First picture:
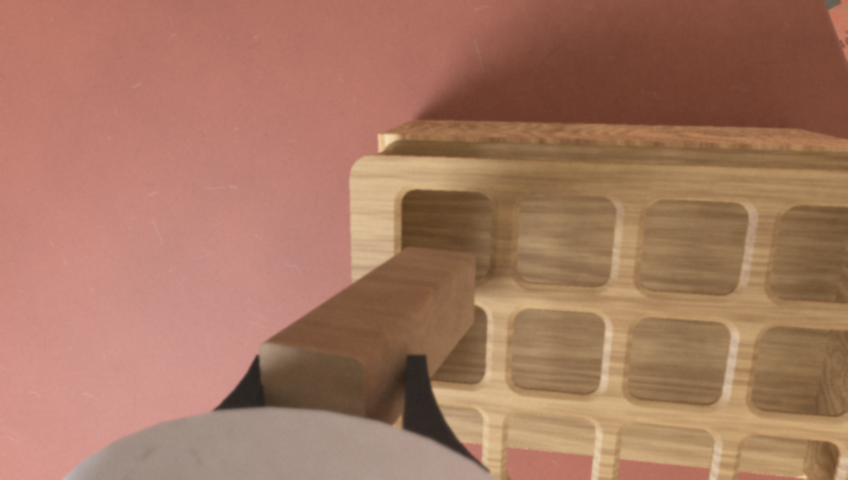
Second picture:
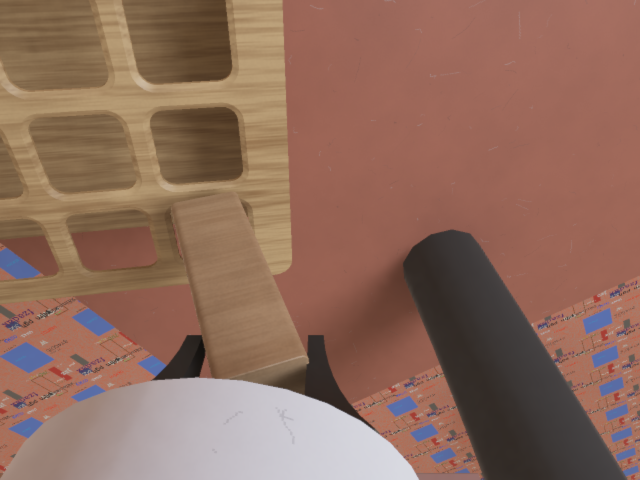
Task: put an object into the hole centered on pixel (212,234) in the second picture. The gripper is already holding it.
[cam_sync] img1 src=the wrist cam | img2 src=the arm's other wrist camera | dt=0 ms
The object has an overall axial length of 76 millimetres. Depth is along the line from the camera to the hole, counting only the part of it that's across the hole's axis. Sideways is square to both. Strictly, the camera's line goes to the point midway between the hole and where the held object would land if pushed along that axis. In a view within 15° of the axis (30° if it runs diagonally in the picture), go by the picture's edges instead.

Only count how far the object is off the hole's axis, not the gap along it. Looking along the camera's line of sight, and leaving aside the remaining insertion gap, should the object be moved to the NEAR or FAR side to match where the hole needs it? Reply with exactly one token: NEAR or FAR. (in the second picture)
FAR

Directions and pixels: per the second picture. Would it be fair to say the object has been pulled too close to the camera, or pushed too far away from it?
pulled

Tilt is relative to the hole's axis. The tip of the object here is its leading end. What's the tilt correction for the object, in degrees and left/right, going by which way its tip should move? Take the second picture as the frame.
11° right

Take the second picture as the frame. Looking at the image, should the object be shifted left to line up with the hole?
No

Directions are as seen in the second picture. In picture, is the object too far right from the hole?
No

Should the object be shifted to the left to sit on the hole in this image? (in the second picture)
No
